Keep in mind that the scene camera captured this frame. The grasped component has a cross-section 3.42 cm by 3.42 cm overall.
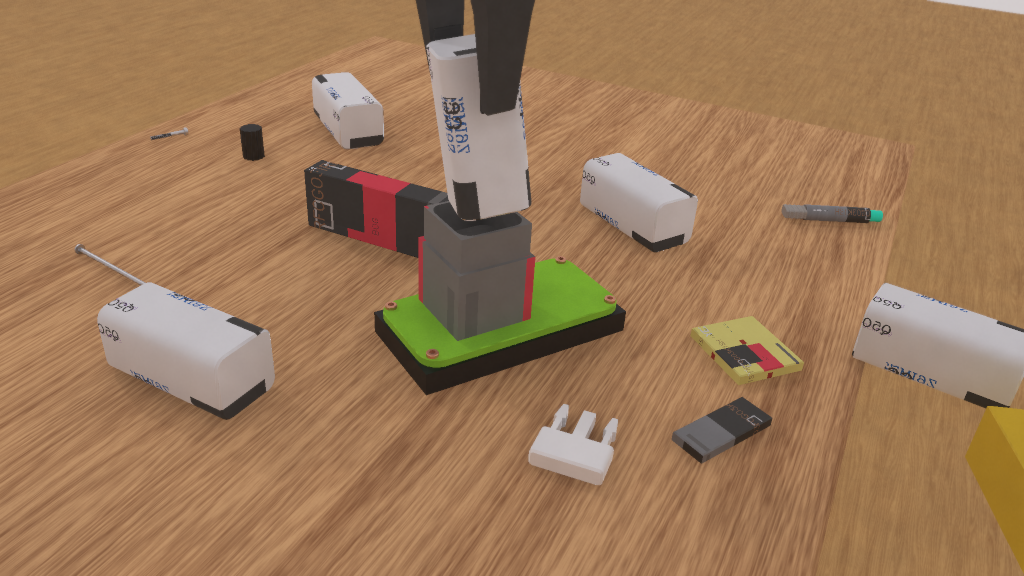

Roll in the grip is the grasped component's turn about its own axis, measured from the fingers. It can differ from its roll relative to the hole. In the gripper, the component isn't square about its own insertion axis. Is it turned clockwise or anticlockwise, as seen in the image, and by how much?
clockwise, 15.1°

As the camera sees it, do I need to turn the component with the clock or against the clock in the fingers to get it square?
against

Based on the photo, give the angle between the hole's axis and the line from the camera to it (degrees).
62.9°

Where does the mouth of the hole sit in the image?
x=477, y=214

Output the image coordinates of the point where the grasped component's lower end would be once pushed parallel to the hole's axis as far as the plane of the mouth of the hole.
x=488, y=219

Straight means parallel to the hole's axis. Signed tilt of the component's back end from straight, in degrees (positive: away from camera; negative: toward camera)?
+2.6°

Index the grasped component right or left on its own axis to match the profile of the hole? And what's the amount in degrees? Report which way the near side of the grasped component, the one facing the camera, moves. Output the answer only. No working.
Right, 15.4°

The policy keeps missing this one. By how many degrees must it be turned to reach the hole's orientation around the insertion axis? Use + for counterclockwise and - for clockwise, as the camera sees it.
15.4°

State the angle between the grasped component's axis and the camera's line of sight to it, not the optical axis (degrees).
66.5°

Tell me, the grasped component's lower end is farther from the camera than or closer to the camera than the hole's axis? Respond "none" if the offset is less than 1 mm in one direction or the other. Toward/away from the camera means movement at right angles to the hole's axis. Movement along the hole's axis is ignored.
Closer

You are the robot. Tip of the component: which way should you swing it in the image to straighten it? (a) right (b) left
b

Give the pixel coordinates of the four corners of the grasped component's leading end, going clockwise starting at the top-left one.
x=448, y=196, x=513, y=183, x=532, y=208, x=463, y=222

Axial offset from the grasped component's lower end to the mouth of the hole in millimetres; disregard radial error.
8.6 mm

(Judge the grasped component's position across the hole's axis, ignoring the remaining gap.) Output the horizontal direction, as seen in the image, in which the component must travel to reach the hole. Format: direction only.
left

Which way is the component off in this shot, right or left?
It's off to the right.

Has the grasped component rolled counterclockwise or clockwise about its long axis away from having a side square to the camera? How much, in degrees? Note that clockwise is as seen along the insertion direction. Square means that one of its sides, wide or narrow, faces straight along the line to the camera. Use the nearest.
Counterclockwise, 12.0°

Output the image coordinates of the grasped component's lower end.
x=489, y=202
